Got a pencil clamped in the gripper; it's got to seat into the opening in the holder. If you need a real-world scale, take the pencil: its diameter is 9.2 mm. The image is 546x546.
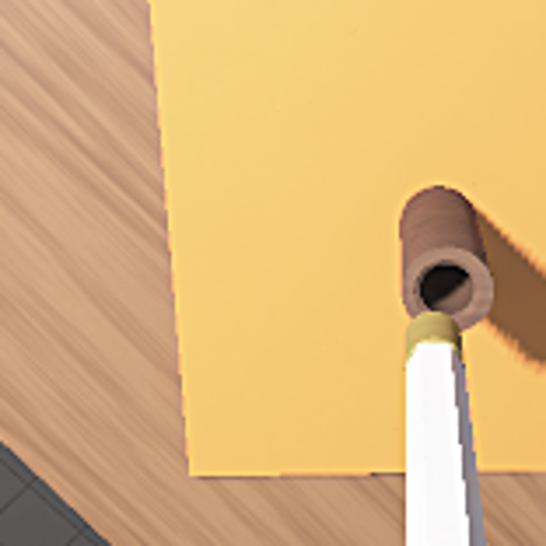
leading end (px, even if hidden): (432, 335)
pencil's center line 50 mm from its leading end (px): (443, 485)
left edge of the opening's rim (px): (419, 294)
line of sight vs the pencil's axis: 23°
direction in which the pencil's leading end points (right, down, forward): [0.07, -0.35, 0.93]
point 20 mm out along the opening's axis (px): (452, 328)
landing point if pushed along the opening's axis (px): (429, 292)
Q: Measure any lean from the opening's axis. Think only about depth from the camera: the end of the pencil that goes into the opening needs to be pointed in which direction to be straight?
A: Away from the camera
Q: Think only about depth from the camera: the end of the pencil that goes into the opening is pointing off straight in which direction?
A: Toward the camera
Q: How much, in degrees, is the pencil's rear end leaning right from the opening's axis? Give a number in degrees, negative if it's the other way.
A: -1
